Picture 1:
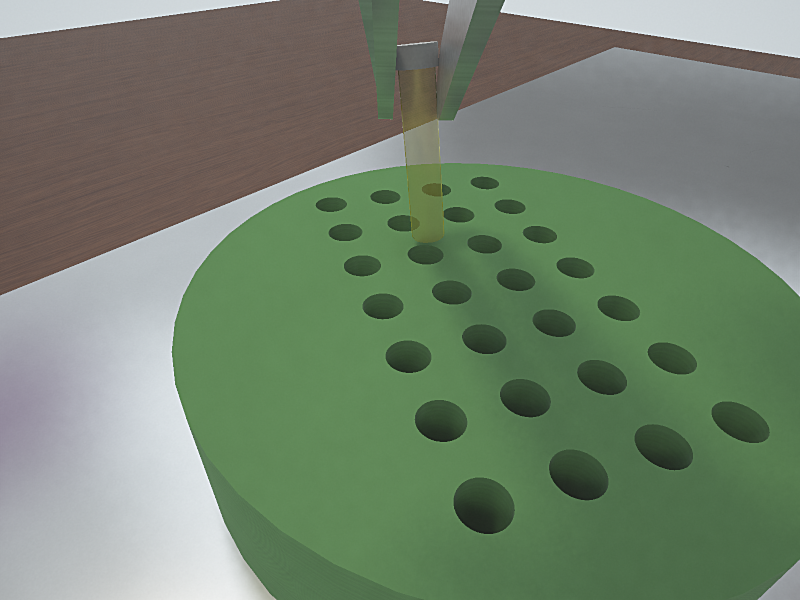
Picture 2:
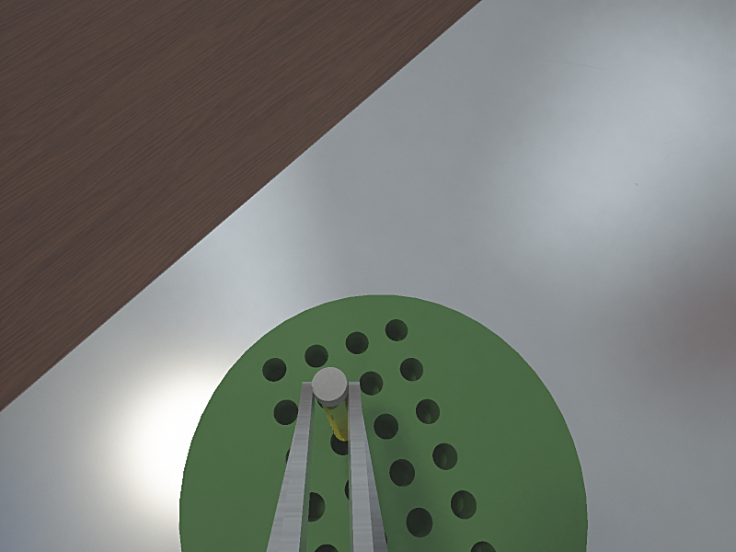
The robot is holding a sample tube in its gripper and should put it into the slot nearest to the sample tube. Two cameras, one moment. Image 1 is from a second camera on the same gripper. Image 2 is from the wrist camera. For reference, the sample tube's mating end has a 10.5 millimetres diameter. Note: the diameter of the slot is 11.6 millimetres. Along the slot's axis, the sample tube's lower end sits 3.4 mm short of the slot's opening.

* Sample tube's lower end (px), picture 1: [428, 237]
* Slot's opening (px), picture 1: [425, 254]
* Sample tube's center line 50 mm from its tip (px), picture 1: [416, 69]
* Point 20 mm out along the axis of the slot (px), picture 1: [428, 197]
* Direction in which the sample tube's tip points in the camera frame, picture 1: [0.09, 0.88, 0.47]
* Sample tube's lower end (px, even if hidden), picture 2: [345, 429]
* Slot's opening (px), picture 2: [343, 441]
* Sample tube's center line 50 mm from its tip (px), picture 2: [331, 390]
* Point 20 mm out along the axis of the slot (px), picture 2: [343, 437]
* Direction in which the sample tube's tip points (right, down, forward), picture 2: [0.07, 0.56, 0.83]
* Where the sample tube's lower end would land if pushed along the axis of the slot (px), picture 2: [345, 430]
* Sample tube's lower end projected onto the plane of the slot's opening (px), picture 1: [427, 246]
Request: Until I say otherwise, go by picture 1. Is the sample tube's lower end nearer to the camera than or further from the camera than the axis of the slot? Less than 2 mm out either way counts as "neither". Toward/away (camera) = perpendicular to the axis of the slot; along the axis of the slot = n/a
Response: Further
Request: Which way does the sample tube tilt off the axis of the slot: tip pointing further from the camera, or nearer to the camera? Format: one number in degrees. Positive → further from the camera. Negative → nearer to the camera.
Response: -9.8
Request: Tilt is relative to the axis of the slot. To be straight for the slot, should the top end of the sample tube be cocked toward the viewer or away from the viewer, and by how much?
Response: Toward the viewer, 9.8°
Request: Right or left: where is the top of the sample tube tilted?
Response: left
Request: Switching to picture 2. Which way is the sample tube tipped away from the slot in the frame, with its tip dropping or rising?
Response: dropping
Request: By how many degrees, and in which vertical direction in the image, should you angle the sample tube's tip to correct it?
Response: 10.3° up
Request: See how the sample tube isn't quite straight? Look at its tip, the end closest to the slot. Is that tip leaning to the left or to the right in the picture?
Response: Right
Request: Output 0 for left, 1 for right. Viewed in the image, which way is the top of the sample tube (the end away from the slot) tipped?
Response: 0
